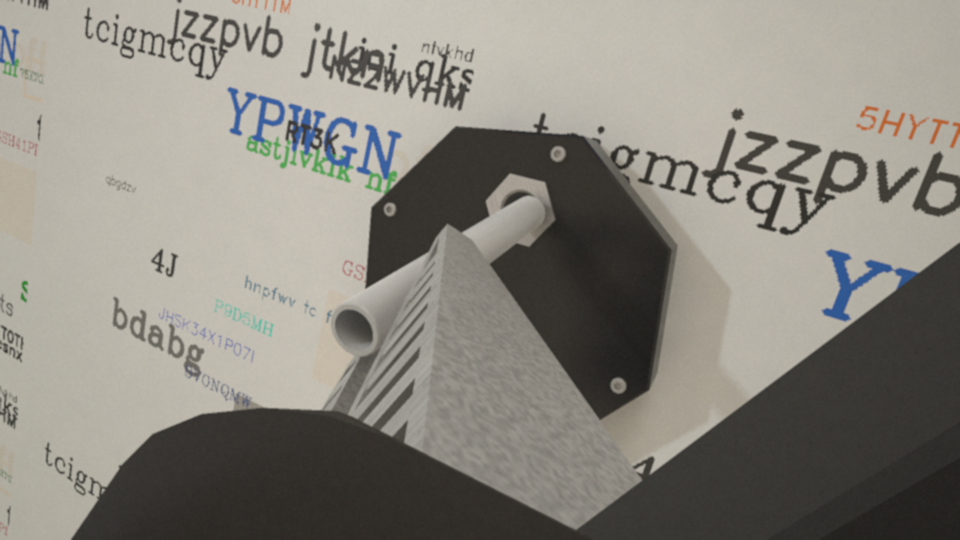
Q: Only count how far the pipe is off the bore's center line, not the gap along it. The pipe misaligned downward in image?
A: Yes

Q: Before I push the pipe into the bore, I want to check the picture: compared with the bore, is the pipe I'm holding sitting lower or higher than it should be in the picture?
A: lower

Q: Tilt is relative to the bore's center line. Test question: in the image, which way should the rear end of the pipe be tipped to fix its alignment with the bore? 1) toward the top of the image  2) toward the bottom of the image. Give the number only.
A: 1

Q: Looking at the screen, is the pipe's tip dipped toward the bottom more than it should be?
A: No

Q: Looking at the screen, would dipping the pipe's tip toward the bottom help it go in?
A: Yes

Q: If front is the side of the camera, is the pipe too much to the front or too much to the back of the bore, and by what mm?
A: Too much to the front, 4 mm.

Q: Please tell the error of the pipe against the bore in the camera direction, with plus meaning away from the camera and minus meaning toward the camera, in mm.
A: -4 mm

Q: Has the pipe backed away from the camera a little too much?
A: No
